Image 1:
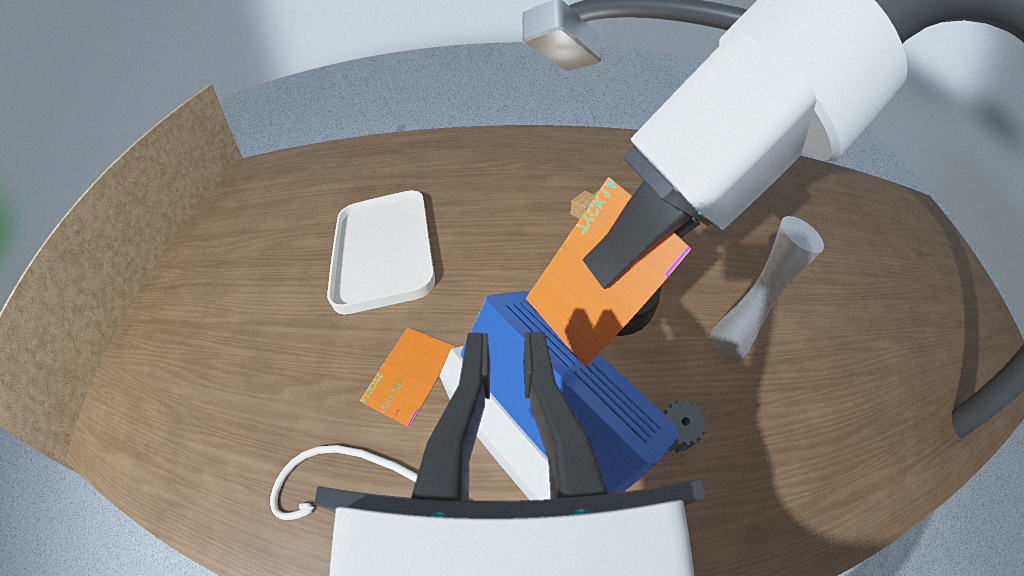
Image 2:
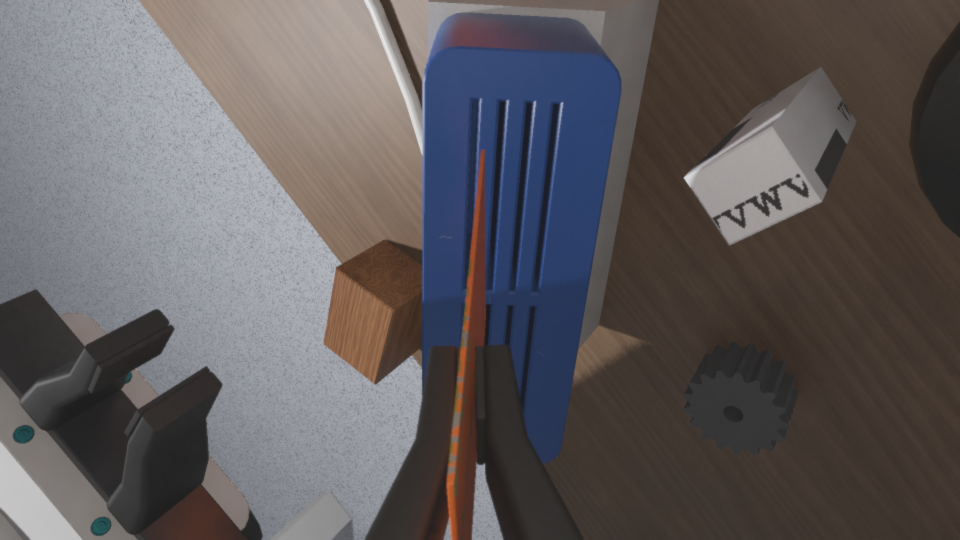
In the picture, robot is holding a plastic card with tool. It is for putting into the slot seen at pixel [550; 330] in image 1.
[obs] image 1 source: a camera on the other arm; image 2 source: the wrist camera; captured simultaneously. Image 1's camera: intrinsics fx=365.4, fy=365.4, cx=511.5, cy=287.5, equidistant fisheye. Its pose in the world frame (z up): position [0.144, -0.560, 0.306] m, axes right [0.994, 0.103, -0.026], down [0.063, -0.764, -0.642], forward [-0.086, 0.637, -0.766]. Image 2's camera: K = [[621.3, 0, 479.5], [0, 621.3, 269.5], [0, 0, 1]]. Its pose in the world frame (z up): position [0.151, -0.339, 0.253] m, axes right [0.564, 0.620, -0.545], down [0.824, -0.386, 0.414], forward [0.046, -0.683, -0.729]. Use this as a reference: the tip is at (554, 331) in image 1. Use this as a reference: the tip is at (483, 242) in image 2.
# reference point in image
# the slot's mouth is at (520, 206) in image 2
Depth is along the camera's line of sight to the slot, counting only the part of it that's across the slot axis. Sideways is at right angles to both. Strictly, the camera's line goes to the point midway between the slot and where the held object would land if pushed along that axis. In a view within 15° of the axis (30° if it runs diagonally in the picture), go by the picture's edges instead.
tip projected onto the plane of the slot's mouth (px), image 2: (483, 229)

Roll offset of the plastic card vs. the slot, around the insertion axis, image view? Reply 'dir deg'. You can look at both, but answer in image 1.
ccw 3

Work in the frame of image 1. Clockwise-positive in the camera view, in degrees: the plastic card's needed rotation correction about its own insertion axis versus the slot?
3°
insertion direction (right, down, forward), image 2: [0.00, -0.52, 0.85]

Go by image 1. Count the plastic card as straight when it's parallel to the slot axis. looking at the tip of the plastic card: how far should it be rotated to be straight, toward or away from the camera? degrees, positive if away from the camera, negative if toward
-6°

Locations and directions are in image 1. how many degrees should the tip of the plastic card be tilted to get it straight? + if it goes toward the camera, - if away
+6°
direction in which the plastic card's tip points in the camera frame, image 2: [0.05, -0.63, 0.77]

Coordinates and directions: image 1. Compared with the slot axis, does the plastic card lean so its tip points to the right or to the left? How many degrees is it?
left, 6°

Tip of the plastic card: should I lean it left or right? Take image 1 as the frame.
Right.
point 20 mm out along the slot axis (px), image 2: (524, 242)
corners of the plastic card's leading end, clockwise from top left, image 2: (481, 154), (484, 154), (485, 314), (482, 314)
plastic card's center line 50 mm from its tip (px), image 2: (471, 395)
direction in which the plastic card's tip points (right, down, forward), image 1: [-0.46, 0.71, 0.53]
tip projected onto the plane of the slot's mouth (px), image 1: (549, 341)
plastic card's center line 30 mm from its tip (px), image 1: (584, 294)

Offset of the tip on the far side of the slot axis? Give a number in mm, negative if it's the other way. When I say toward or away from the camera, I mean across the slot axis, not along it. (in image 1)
-11

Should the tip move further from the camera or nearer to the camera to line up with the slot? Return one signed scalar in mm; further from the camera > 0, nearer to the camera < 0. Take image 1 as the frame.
11

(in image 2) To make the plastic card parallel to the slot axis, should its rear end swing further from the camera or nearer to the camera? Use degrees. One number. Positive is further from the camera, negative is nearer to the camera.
-8

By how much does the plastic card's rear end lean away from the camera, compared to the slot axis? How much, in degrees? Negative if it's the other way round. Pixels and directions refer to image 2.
8
